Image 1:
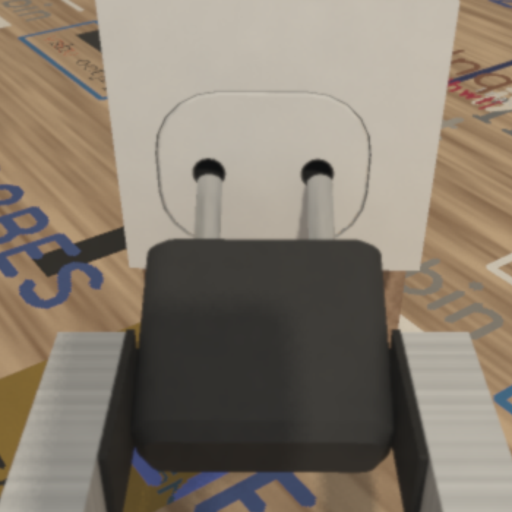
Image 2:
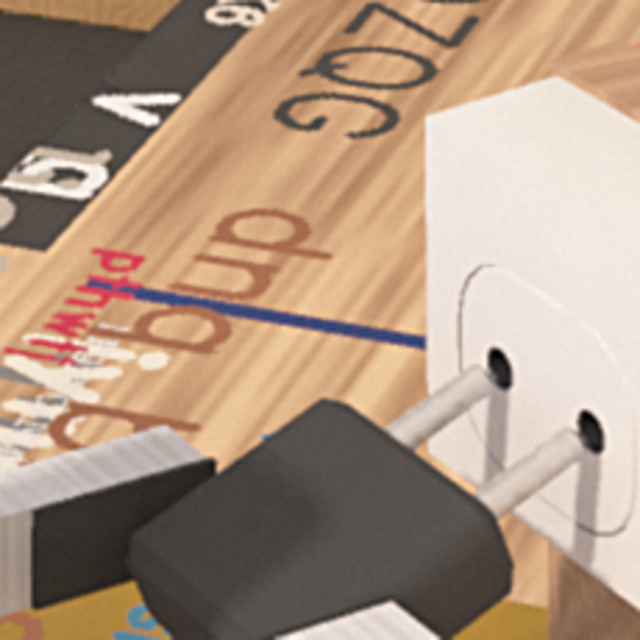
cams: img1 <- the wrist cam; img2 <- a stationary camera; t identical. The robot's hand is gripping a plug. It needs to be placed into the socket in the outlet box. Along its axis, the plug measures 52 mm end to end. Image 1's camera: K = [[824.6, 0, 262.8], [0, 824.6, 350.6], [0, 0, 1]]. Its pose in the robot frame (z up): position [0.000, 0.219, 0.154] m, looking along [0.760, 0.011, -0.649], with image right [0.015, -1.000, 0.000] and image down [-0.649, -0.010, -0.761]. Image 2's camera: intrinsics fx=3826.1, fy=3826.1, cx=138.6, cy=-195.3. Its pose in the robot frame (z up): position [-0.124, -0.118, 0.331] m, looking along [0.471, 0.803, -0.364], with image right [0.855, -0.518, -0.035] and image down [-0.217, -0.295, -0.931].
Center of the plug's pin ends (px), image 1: [264, 181]
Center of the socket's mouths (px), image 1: [263, 173]
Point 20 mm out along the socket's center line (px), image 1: [261, 235]
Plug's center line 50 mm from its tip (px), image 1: [263, 448]
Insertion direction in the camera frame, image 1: [0.01, -0.65, 0.76]
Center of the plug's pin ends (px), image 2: [529, 407]
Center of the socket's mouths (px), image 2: [544, 399]
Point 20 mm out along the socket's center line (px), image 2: [414, 446]
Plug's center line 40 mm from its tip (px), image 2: [281, 592]
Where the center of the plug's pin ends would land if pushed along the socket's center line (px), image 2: [546, 401]
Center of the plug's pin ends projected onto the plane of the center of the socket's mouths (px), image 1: [265, 173]
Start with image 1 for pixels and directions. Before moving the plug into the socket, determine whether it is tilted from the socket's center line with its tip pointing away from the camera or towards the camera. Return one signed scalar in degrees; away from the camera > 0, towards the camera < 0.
-19
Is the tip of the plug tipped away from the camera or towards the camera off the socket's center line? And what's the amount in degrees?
Towards, 19°
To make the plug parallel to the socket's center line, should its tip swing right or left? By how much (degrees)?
Right, 1°
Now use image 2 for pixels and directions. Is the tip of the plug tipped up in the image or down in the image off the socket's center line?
Up
